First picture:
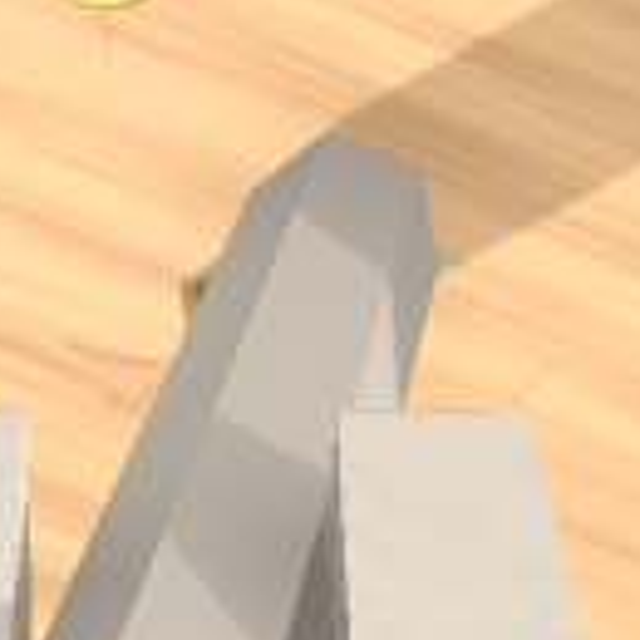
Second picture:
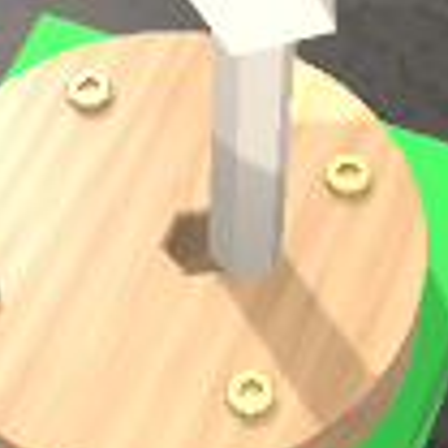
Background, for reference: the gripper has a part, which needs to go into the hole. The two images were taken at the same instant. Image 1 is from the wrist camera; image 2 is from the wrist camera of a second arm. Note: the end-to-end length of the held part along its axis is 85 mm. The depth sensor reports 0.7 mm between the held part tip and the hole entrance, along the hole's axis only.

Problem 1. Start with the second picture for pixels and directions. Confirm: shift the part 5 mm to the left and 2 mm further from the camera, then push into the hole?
No. Tilt the part's rear end 3 degrees to the left and 8 degrees nearer to the camera, pivoting on its leading end. Twist it 3 degrees clockwise, as seen from its rear end. Then make that move, and guide it straight in.
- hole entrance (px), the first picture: x=291, y=329
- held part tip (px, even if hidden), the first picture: x=345, y=225
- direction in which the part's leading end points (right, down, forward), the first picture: [0.13, -0.07, 0.99]
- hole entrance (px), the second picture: x=203, y=240
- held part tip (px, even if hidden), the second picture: x=245, y=253
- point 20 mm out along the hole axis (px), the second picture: x=197, y=147
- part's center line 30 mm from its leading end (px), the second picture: x=252, y=76
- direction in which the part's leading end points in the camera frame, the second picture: [-0.04, 0.64, 0.77]
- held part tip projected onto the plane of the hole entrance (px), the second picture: x=245, y=256
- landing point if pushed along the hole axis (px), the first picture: x=344, y=220
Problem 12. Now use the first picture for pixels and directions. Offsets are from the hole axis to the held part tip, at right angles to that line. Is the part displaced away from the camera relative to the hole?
No
